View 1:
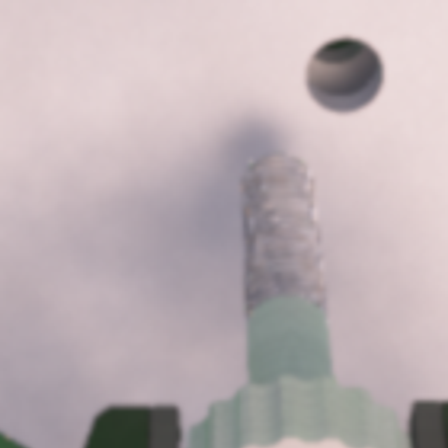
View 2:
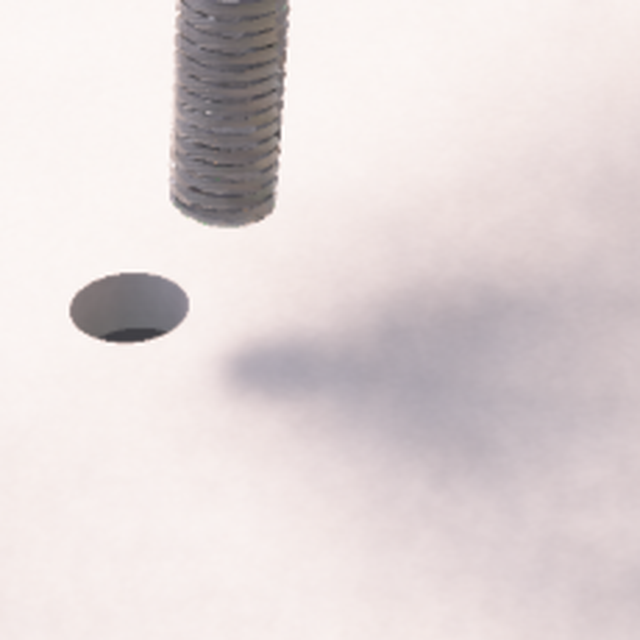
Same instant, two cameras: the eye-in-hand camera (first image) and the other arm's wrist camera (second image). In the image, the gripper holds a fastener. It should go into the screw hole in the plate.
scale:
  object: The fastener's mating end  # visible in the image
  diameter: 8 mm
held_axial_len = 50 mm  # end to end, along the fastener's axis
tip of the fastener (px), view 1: [277, 181]
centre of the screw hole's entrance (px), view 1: [344, 75]
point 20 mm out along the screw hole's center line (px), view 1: [359, 145]
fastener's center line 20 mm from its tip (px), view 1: [284, 292]
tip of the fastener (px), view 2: [222, 200]
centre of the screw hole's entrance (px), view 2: [129, 307]
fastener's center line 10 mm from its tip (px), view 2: [229, 79]
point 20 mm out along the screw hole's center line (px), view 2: [103, 82]
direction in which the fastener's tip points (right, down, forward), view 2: [-0.15, 0.73, 0.67]
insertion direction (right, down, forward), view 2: [-0.03, 0.71, 0.71]
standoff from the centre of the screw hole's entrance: 14.1 mm
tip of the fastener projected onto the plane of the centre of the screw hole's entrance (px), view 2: [236, 356]
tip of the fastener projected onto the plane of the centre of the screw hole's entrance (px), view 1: [273, 130]
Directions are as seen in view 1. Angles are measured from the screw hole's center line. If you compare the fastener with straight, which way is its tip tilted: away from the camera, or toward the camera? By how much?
Toward the camera, 7 degrees
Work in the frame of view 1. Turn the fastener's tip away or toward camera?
away
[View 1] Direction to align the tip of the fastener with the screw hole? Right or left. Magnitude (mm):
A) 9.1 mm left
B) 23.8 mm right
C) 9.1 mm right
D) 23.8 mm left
C
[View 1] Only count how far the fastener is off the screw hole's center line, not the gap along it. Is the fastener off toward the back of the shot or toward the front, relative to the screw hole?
Toward the back
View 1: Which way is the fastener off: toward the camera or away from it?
Away from the camera, 5.4 mm.
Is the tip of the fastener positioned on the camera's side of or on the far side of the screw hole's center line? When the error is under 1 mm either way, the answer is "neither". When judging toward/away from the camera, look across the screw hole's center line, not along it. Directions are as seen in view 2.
camera's side
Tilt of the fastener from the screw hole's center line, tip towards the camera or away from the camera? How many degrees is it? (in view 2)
1 degree towards
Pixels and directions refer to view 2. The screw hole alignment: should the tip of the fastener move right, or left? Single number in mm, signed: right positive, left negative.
-7.7
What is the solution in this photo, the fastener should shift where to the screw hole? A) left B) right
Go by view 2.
A
